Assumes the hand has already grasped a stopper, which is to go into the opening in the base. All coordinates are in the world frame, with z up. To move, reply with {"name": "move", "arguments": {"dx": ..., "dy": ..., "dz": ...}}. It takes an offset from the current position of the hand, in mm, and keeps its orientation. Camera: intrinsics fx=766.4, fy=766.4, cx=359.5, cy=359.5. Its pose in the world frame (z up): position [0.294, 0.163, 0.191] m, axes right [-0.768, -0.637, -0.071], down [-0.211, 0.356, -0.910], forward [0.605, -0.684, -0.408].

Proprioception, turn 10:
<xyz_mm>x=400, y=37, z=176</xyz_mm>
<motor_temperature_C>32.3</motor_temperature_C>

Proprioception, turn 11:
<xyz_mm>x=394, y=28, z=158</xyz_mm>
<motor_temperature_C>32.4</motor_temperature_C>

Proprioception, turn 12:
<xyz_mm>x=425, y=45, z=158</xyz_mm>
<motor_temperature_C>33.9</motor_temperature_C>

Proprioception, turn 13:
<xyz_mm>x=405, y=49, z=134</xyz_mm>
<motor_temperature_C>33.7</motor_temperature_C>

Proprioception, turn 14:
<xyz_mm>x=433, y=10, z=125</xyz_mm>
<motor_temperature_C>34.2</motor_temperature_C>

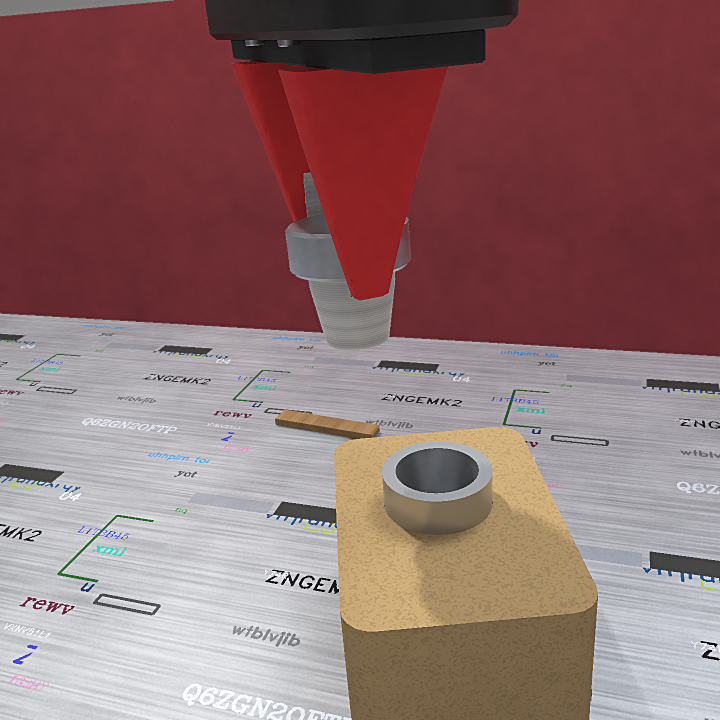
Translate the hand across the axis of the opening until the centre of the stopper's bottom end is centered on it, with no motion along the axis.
{"name": "move", "arguments": {"dx": -20, "dy": -8, "dz": 0}}

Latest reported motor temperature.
34.2 C

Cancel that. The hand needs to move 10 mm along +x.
{"name": "move", "arguments": {"dx": 10, "dy": 0, "dz": 0}}
